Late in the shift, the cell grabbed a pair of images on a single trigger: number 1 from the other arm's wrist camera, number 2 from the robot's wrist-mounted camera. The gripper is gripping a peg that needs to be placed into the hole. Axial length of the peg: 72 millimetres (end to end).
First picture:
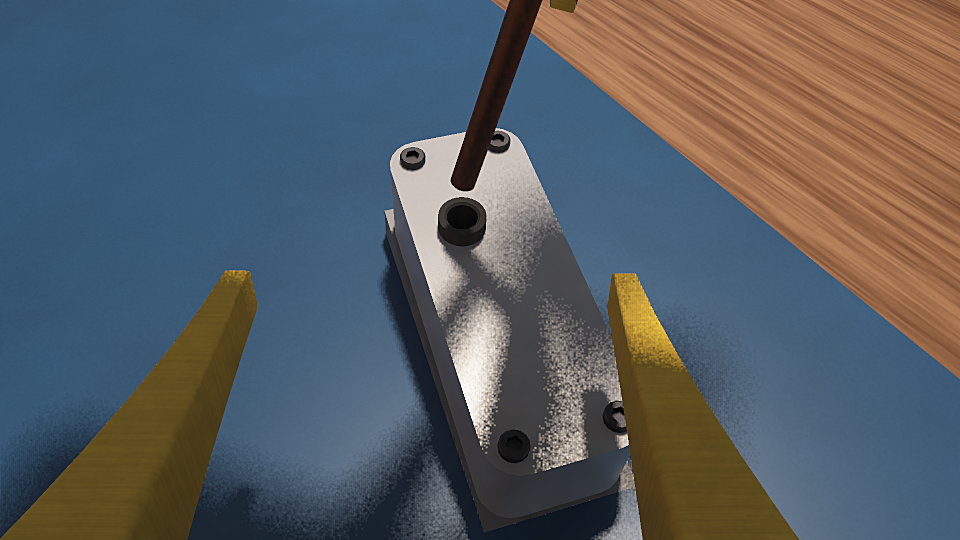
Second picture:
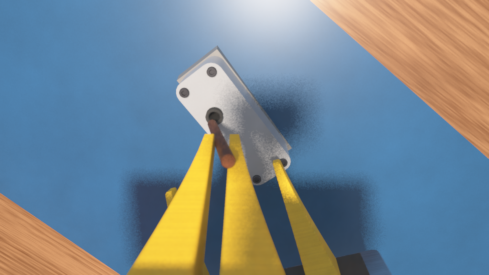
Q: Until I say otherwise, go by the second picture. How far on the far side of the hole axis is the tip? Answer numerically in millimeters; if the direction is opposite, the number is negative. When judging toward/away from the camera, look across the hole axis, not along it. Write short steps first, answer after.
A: The second picture: tip at (212, 124), hole at (214, 117)
The first picture: tip at (462, 183), hole at (462, 215)
Let g be the gap along the axis, d the offset away from the second picture's camera, and s the offset to the right in the second picture
s ≈ -0.2 mm
In the second picture it looks 3.8 mm out along the axis: 0.35 g + 0.94 d = 3.8
In the first picture it looks 6.3 mm out along the axis: 0.63 g - 0.64 d - 0.44 s = 6.3
Solving: g = 10.1 mm, d = 0.3 mm
Answer: 0.3
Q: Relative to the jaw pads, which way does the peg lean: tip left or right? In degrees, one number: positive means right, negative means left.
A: -10
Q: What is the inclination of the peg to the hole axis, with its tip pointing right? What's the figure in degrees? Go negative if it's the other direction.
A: -7
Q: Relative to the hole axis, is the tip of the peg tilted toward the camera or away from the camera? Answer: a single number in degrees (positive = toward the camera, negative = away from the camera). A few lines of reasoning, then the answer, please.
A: Tip at (212, 124)
50 mm back along its center line: (221, 145)
If it were straight, that would be at (200, 168)
The difference has a component of 25.2 px toward the camera
At about 2.2 px/mm, that's 25.2 / 2.2 = 11.5 mm
Its tail end leans asin(11.5 / 50) = 13° that way, so its tip points away from the camera
Answer: -13
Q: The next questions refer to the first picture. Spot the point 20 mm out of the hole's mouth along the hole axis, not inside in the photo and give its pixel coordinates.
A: (464, 148)
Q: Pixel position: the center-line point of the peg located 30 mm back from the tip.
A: (506, 56)
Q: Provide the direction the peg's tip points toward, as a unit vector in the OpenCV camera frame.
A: [-0.27, 0.65, 0.71]
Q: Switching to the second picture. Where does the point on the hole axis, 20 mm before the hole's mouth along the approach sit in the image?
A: (210, 130)
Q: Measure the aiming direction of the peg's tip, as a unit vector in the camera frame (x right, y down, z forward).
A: [-0.17, -0.20, 0.97]
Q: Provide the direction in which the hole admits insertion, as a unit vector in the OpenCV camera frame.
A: [0.01, -0.39, 0.92]
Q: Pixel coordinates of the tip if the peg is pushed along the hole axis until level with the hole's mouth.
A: (213, 117)
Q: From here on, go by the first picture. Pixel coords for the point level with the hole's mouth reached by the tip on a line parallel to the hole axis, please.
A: (461, 215)
